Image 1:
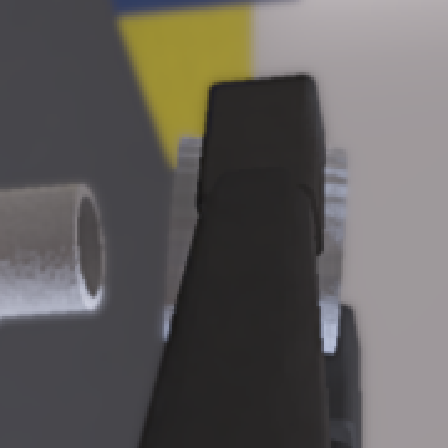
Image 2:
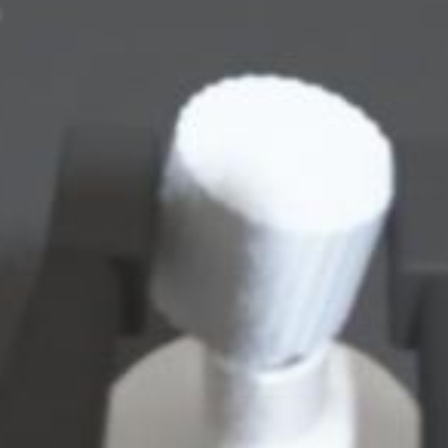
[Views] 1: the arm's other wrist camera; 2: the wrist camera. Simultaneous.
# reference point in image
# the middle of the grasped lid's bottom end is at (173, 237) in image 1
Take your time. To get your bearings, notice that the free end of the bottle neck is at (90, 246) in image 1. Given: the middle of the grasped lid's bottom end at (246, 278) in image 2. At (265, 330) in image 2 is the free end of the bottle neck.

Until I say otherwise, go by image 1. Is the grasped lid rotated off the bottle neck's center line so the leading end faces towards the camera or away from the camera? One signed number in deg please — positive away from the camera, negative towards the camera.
-8

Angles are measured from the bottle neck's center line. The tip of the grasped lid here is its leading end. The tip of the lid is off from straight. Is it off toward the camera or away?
toward

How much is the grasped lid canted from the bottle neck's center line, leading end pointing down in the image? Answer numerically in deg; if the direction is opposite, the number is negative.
-9

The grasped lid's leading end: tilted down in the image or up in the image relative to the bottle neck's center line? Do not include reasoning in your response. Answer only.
up

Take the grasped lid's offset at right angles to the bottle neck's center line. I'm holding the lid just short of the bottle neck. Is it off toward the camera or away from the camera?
It's off toward the camera.
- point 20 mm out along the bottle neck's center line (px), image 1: (290, 230)
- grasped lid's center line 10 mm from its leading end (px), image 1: (276, 245)
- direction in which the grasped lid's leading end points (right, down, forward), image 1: [-1.00, -0.07, 0.01]
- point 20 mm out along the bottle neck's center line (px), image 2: (272, 175)
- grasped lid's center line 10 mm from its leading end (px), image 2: (271, 201)
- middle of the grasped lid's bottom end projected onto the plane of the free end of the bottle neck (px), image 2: (244, 345)
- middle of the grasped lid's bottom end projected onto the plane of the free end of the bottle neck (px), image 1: (83, 245)
